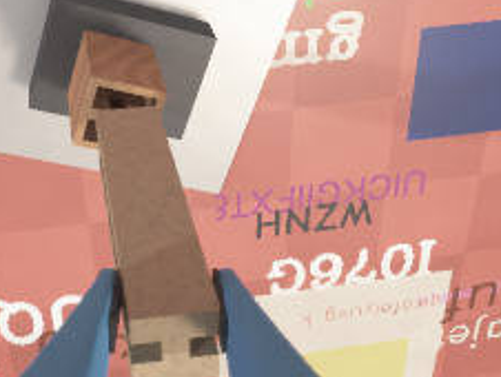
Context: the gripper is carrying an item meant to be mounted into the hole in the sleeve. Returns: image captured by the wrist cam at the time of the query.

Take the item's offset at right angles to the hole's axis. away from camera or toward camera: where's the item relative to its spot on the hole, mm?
toward camera, 4 mm
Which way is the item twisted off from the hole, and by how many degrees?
Counterclockwise, 18°
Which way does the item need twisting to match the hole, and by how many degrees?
Clockwise, 18°
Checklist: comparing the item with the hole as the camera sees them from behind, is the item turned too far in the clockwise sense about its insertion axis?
No
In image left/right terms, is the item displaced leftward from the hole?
No
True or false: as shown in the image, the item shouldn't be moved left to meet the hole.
False
